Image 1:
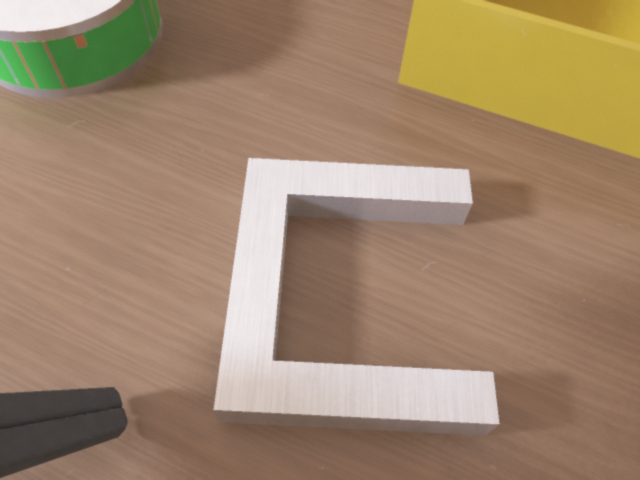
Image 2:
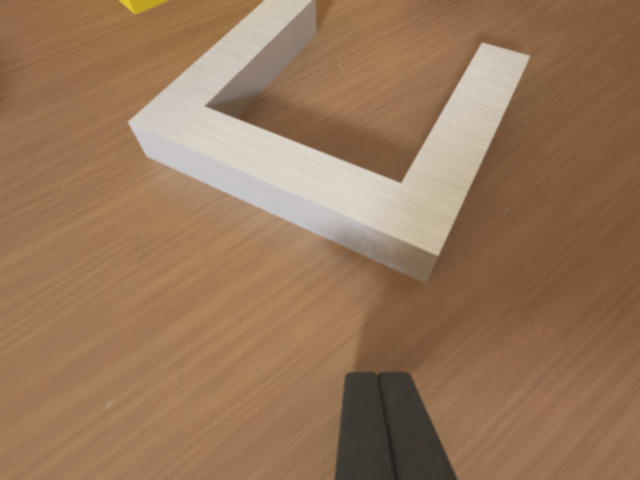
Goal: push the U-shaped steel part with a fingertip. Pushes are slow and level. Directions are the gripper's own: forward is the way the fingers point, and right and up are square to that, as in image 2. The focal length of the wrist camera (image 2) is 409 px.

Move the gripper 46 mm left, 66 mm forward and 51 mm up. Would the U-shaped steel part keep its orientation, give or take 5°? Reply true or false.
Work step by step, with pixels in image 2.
The push goes from [376, 383] to [217, 118].
In image 2, it goes mostly up.
The center of mass is at [324, 124].
The push's line passes left of the center of mass.
Pushing up, left of the center of mass, turns it clockwise.
Answer: false
